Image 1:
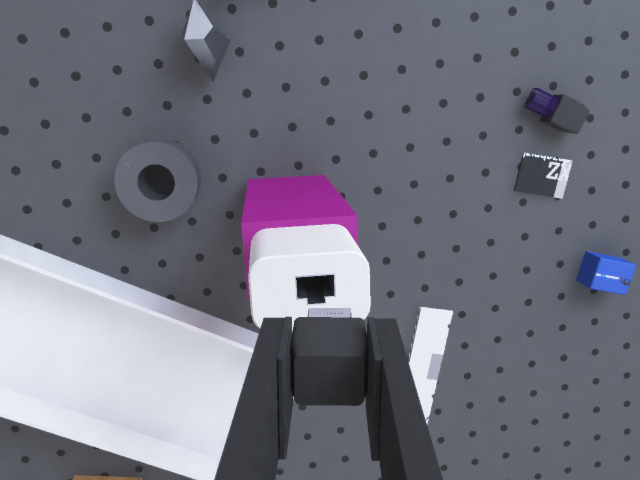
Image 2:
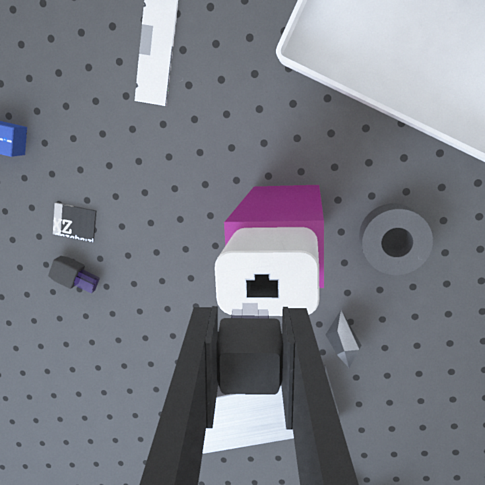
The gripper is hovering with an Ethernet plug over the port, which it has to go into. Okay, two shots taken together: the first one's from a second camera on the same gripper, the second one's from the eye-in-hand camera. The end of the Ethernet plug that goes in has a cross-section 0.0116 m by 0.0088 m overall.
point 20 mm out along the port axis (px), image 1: x=321, y=309
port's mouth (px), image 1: x=315, y=286
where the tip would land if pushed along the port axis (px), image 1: x=319, y=286
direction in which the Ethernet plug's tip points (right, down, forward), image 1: [0.02, -0.25, 0.97]
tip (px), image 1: x=329, y=318
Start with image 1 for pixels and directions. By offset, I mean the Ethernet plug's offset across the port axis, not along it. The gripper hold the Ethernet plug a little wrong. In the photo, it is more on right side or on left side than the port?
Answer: Right side
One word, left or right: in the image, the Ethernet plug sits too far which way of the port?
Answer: right
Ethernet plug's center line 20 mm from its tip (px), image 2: x=249, y=346
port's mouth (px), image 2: x=262, y=288
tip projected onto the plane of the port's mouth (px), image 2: x=258, y=288
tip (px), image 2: x=250, y=318
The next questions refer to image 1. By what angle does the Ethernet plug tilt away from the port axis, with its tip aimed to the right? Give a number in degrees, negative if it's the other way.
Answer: 7
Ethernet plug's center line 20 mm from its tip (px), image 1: x=329, y=350
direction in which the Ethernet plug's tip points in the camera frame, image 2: [0.02, -0.25, 0.97]
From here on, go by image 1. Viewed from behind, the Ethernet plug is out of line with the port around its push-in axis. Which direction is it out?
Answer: Clockwise
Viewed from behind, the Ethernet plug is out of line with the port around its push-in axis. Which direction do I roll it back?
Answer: Counterclockwise
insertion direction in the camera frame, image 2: [0.14, -0.25, 0.96]
